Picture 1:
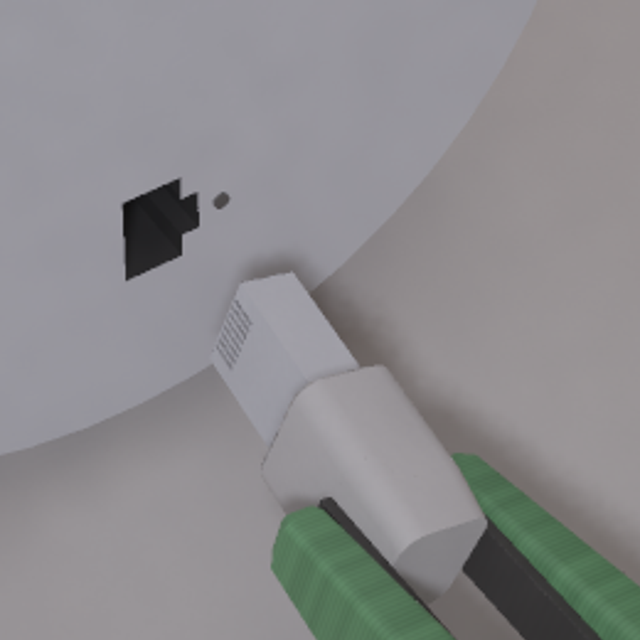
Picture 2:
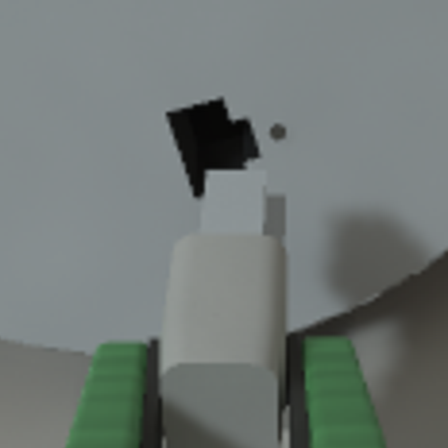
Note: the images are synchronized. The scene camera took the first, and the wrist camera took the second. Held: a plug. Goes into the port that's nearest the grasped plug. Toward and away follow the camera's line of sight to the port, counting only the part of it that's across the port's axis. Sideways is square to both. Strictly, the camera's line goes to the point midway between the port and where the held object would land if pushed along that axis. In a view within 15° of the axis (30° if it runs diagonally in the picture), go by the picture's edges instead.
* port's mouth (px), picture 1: (153, 230)
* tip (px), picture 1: (249, 313)
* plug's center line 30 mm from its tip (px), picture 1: (398, 532)
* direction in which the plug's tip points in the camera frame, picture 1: [-0.50, -0.71, 0.50]
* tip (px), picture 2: (237, 212)
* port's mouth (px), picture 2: (209, 149)
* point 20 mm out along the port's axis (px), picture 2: (206, 230)
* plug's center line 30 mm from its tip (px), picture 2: (223, 387)
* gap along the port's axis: 14.4 mm
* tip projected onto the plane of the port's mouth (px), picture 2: (237, 155)
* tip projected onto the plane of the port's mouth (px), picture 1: (177, 230)

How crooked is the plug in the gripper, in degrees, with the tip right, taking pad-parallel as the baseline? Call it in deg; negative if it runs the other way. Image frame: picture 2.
3

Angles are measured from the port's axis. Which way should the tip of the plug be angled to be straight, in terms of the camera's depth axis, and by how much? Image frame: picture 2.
Away from the camera, 5°

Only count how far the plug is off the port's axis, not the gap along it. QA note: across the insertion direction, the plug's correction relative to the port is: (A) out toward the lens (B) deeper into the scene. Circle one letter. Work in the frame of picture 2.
A

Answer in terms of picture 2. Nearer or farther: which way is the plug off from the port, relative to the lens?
Farther

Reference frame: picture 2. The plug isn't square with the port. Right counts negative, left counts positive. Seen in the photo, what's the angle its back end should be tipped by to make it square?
-3°

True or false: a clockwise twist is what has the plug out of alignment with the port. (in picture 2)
True

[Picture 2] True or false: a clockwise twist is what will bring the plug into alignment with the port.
False

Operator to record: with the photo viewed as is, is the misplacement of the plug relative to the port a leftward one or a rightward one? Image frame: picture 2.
Rightward

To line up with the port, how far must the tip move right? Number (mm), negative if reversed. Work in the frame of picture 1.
-2.0
